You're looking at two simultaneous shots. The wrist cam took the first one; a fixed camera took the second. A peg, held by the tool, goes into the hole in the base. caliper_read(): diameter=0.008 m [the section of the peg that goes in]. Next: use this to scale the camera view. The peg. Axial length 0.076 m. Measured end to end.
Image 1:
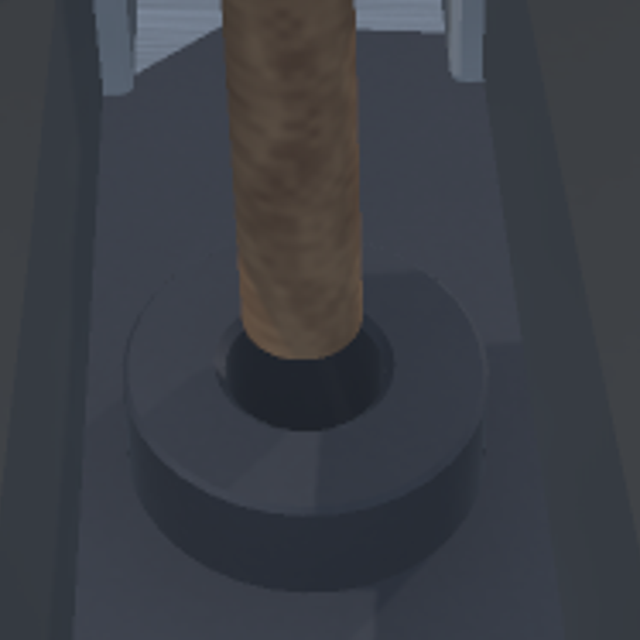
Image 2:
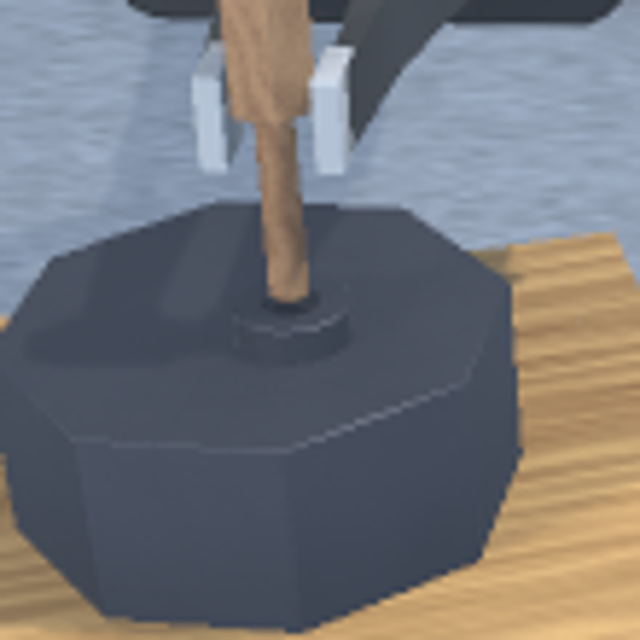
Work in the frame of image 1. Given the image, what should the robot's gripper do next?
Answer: Shift the peg 1 mm to the near side. Then slide it straight in.
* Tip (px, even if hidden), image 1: (302, 322)
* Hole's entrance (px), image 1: (304, 361)
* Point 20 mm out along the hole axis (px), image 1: (301, 135)
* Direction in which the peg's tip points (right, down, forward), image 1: [0.07, 0.84, 0.54]
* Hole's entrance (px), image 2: (291, 301)
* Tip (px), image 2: (289, 293)
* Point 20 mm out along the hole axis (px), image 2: (281, 213)
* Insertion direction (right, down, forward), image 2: [0.06, 0.81, 0.59]
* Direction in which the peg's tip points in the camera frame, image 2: [0.04, 0.81, 0.59]
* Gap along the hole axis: 3 mm
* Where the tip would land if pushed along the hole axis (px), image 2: (291, 304)
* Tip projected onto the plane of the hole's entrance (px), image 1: (302, 348)
